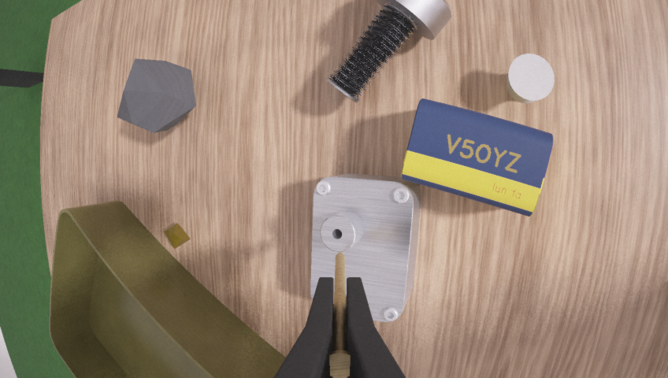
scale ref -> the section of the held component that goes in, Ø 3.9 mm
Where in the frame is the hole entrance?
(337, 234)
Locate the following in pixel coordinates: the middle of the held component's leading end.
(340, 251)
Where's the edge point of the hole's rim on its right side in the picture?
(342, 234)
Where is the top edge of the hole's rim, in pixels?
(337, 229)
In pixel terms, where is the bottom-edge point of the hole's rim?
(337, 239)
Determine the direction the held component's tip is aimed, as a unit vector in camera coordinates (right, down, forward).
[0.00, -0.25, 0.97]
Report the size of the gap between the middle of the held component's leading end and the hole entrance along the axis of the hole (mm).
3.5 mm
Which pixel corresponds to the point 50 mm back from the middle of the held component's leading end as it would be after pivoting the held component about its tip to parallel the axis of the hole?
(282, 293)
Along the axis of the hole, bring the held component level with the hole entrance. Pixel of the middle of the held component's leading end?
(342, 249)
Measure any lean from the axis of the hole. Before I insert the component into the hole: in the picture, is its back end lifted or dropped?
Dropped
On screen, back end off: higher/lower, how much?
Lower, 8.4°
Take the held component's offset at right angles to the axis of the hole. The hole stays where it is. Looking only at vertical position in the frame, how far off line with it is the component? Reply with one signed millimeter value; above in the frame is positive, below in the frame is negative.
-6.7 mm
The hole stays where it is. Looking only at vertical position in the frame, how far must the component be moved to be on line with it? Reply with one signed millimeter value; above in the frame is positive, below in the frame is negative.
+6.7 mm
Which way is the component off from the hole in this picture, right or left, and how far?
Right, 2.5 mm
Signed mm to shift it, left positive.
2.5 mm
